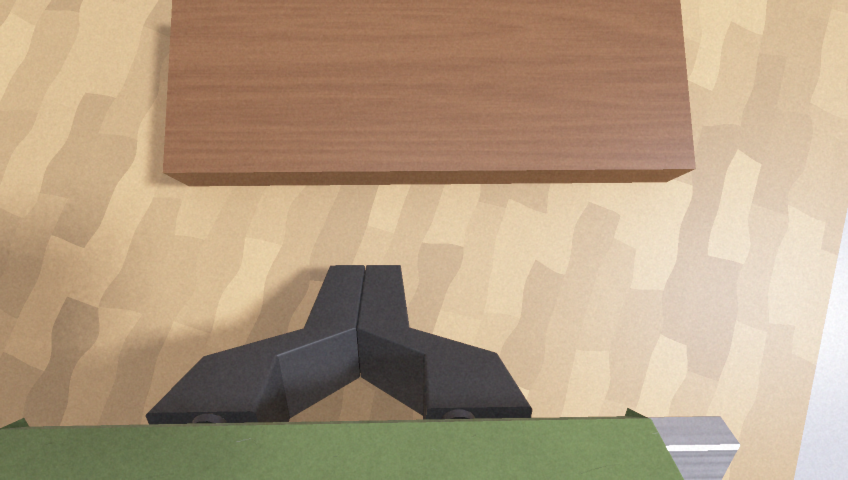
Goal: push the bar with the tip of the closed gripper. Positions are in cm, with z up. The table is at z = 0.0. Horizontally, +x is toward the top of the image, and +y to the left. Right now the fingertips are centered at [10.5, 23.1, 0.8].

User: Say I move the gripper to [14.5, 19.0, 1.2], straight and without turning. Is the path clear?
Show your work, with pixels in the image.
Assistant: Path of the gripper's tip: [366, 288] to [533, 125]
Height above the table: 0.8 cm to 1.2 cm
After 3.4 cm, a finger hits the bar at [432, 170].
Answer: No.

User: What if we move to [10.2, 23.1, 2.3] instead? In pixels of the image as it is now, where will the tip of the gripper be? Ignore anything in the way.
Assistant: [360, 301]
